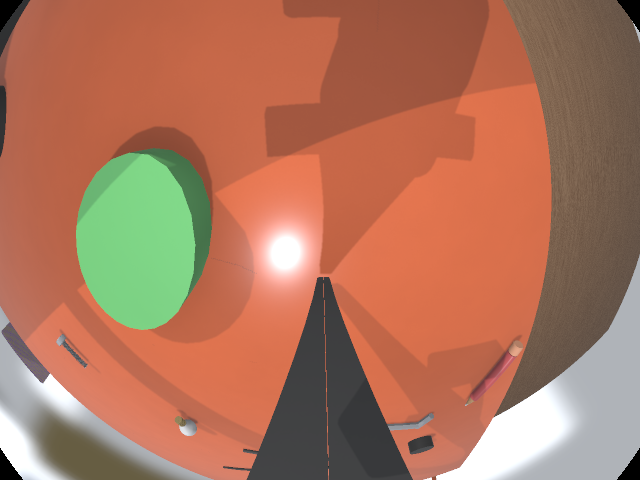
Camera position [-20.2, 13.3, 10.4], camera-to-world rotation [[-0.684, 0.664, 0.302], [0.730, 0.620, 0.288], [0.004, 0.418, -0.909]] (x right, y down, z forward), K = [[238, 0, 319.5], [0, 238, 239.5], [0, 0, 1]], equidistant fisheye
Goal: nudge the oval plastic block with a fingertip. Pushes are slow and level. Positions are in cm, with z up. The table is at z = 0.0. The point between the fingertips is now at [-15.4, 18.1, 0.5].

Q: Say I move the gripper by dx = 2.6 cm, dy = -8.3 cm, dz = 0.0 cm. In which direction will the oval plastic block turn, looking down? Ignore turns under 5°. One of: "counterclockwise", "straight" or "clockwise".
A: counterclockwise
